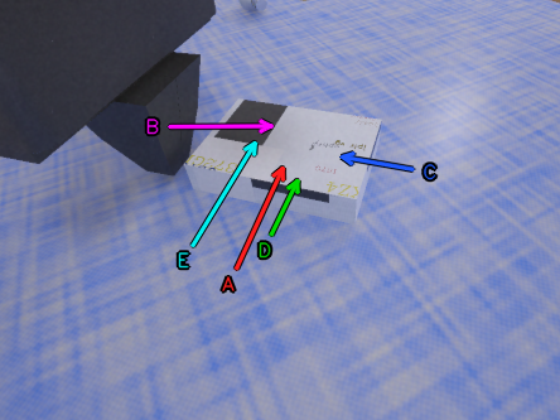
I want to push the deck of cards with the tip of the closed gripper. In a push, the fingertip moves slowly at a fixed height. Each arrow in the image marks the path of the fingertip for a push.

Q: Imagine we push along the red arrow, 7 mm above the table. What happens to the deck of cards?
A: It slides along with almost no turn.
